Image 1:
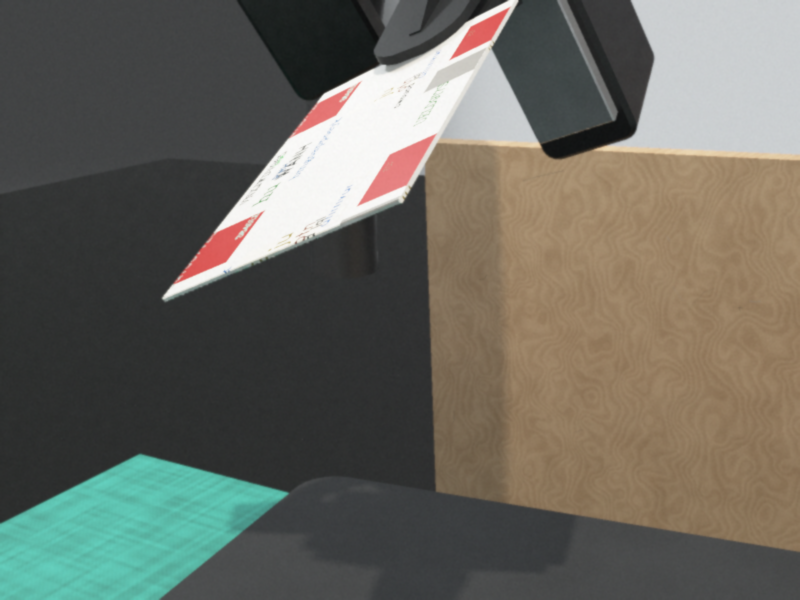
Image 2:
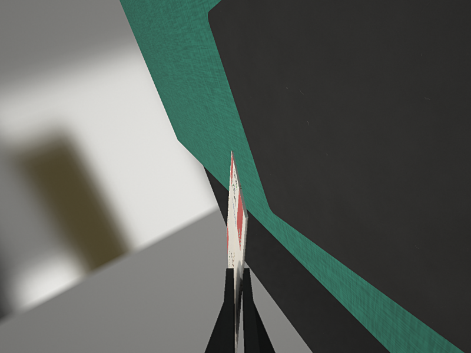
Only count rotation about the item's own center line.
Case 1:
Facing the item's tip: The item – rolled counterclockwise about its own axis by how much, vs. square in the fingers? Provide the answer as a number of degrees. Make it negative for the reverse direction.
+5
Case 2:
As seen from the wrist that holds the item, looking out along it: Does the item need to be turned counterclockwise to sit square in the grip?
yes
